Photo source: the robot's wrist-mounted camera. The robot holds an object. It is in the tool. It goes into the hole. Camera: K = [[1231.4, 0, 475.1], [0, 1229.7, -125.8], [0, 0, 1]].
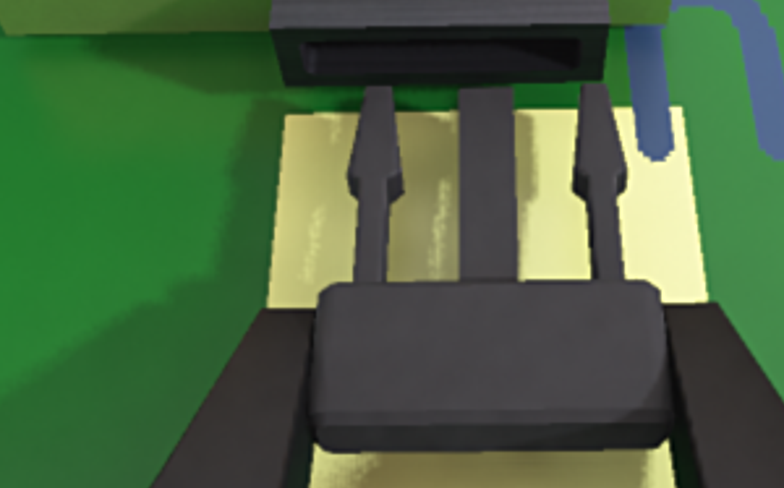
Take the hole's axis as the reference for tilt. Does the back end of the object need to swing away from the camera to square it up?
Yes
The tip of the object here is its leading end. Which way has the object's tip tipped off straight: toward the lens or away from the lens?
Away from the lens, by 5°.
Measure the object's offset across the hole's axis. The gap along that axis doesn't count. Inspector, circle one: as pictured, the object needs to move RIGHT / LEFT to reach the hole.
Left
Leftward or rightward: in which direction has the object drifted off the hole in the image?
Rightward
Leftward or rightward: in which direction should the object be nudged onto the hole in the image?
Leftward
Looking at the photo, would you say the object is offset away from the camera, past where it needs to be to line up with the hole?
Yes
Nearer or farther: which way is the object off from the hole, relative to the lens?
Farther
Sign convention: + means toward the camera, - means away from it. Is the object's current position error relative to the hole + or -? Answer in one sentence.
The error is -.
